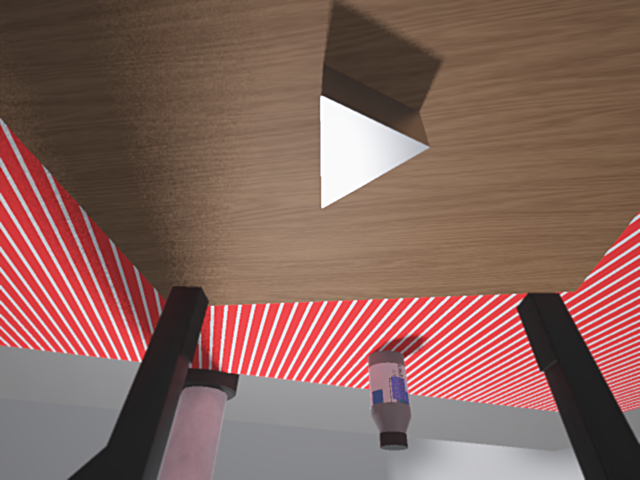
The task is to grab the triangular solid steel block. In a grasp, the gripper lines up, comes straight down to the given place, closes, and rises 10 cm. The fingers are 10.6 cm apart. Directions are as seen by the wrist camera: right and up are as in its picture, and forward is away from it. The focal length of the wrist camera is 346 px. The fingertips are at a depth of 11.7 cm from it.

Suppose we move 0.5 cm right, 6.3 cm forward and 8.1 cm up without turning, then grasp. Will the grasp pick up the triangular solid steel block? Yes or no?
Yes

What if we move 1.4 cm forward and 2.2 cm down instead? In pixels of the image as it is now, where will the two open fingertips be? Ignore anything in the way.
(217, 345) and (499, 352)

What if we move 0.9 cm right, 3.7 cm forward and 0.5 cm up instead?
(253, 270) and (492, 274)

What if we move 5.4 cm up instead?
(205, 136) and (521, 137)

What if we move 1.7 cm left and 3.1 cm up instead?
(155, 205) and (470, 207)

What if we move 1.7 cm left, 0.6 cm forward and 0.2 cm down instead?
(162, 297) and (462, 303)

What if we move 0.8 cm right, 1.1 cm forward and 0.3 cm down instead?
(235, 298) and (526, 304)

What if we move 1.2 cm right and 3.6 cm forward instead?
(258, 281) and (499, 285)

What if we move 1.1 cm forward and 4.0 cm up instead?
(215, 182) and (503, 184)
